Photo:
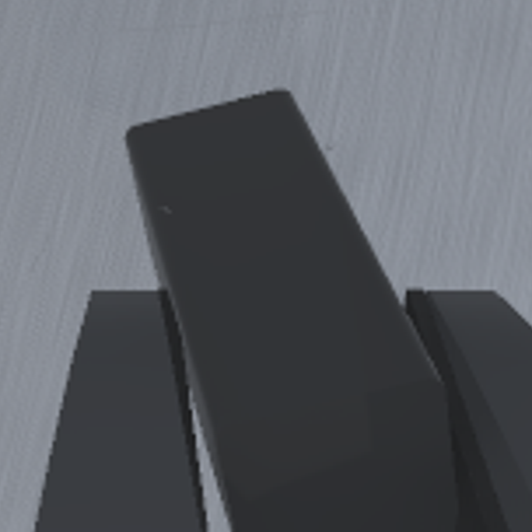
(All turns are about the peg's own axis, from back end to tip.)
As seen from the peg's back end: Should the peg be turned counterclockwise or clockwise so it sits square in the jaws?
Clockwise
